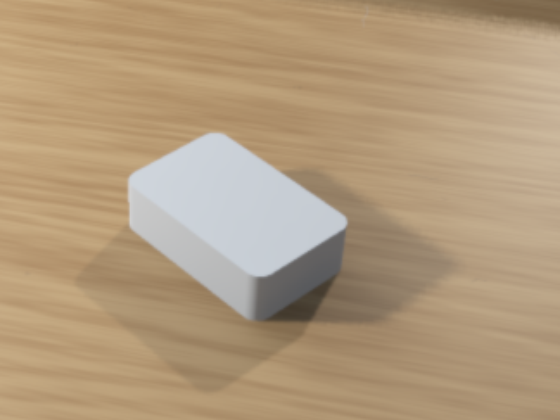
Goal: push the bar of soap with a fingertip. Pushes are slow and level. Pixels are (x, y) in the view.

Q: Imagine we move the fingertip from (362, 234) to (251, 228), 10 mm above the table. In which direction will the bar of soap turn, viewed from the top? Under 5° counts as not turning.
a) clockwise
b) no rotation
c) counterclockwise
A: a
